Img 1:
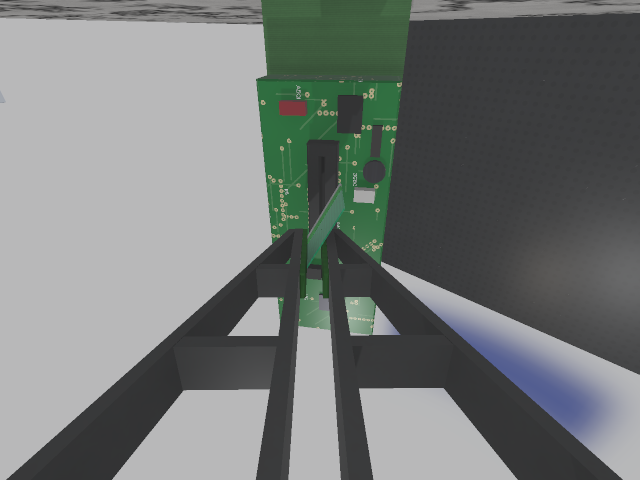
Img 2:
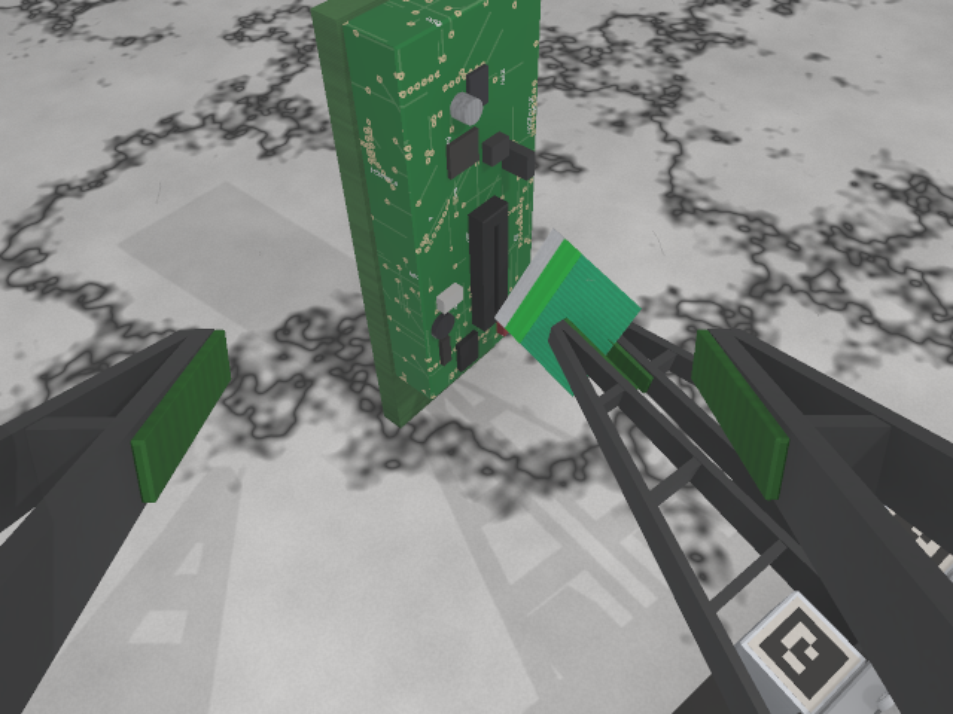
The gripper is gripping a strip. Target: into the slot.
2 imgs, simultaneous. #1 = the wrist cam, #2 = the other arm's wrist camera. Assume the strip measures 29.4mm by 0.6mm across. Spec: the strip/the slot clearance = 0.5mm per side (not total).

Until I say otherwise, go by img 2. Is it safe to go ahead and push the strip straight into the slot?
No. Tilt the strip's back end 13° toward the top of the picture and 4° nearer to the camera, pivoting on its leading end. Turn it 29° anticlockwise, as seen from its back end. Move the strip 2.6 mm toward the bottom of the picture and 2.7 mm further from the camera. Then slide it straight in.
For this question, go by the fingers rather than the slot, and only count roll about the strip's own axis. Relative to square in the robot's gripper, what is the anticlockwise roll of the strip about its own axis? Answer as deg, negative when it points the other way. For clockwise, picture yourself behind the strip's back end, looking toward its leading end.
-30
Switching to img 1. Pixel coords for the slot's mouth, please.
[321, 200]
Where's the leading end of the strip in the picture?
[317, 221]
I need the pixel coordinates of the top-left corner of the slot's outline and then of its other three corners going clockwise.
[319, 157], [324, 157], [324, 238], [319, 237]
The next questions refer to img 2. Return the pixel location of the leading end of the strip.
[523, 274]
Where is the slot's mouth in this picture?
[497, 271]
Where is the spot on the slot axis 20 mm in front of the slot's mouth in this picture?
[558, 306]
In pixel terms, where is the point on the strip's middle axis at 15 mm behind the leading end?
[563, 313]
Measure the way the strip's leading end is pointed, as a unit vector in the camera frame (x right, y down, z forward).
[-0.65, -0.68, 0.35]
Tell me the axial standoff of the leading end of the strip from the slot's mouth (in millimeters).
8.4
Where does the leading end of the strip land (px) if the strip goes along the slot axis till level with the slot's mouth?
[497, 260]
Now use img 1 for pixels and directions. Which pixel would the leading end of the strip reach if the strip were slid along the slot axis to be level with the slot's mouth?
[321, 210]
